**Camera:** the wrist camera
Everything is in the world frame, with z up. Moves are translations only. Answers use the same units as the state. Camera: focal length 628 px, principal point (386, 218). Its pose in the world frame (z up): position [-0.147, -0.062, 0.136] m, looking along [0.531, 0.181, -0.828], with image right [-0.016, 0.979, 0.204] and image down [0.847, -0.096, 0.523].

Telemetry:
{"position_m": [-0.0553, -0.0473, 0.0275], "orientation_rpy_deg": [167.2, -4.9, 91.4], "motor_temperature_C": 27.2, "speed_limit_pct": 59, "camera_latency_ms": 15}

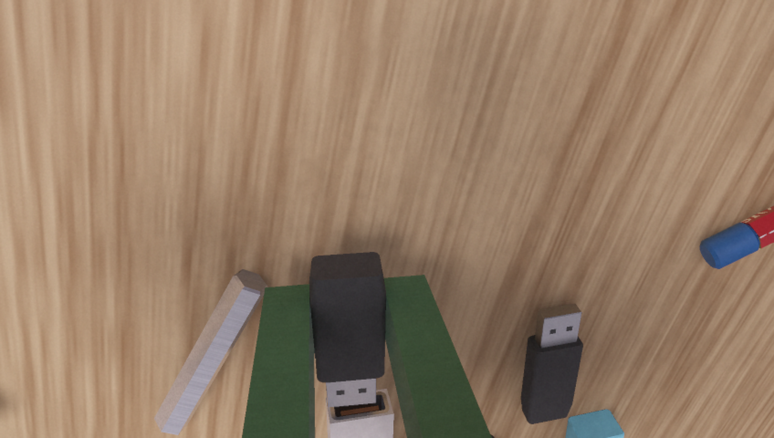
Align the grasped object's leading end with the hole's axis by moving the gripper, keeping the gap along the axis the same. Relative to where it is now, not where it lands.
[0.0000, 0.0021, -0.0008]
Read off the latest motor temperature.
27.2 C
